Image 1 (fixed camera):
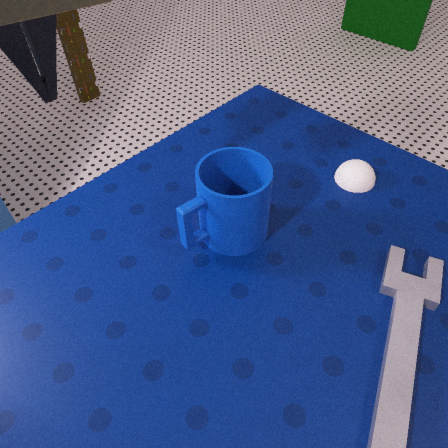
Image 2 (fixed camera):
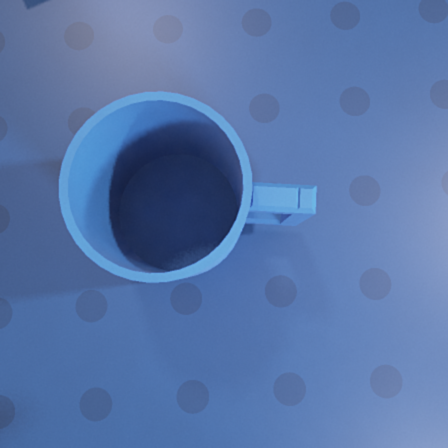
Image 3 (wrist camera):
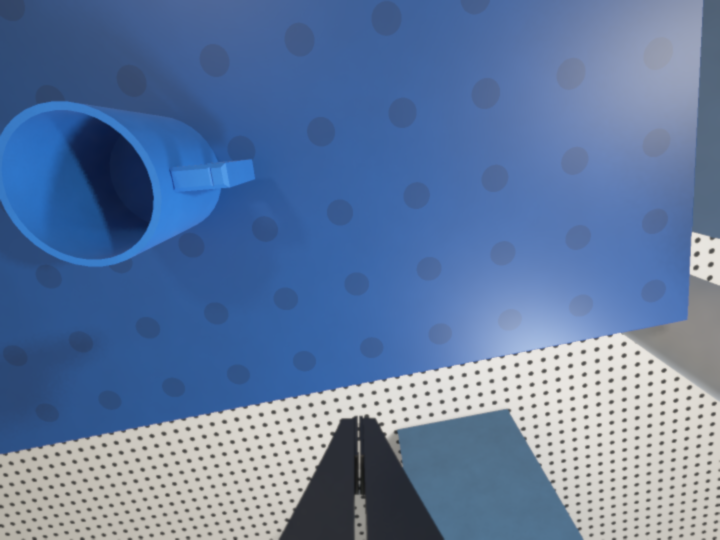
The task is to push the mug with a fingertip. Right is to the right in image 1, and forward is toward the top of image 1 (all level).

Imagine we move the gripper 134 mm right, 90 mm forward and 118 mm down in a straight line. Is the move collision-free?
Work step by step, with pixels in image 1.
Path of the gripper's tip: (49, 98) to (227, 148)
Height above the table: 178 mm to 60 mm
Nothing is in the way.
Answer: Yes.
